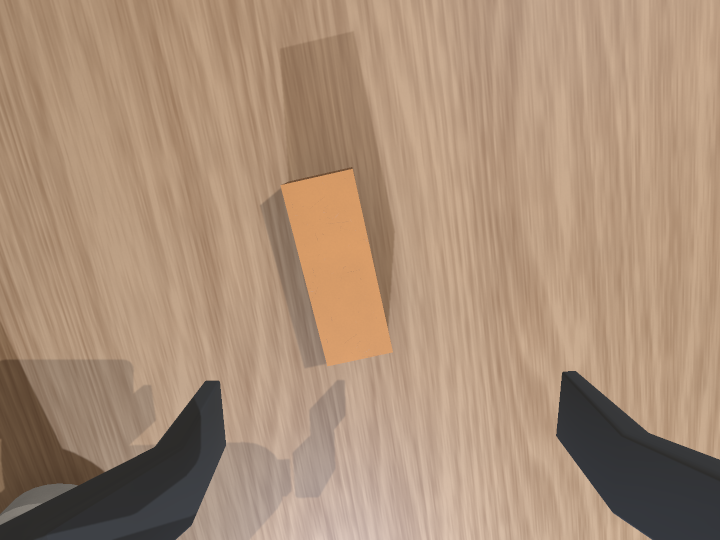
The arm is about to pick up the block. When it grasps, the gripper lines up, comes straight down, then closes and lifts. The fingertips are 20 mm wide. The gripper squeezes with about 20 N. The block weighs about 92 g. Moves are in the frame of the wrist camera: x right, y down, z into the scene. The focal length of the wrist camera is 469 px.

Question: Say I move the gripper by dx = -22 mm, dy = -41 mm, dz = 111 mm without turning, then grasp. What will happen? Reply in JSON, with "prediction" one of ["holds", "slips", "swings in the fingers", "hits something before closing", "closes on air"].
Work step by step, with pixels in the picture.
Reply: Open fingertips: (243, 267) and (423, 263)
Their height above the table: 22 mm
Way in: clear.
The fingers overlap it by 9 mm from their tips.
Width at the pads: 38 mm
Once gripped, the pads press on it about 10° from head-on.
Weight: about 92 g
Center of mass: (340, 265), 2 mm horizontally from the middle of where it's gripped
The pads can hold that.
Answer: {"prediction": "holds"}

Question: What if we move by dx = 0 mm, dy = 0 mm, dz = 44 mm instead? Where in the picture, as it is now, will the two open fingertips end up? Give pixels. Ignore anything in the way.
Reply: (258, 377) and (508, 370)

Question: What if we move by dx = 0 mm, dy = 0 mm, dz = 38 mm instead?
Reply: (254, 381) and (513, 374)

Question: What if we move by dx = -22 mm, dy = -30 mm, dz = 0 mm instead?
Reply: (143, 304) and (480, 297)

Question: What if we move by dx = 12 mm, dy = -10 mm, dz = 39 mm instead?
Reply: (288, 353) and (546, 347)

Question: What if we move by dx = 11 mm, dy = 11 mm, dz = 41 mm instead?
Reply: (287, 410) and (541, 403)

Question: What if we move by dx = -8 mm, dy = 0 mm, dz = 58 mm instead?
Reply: (246, 369) and (478, 363)
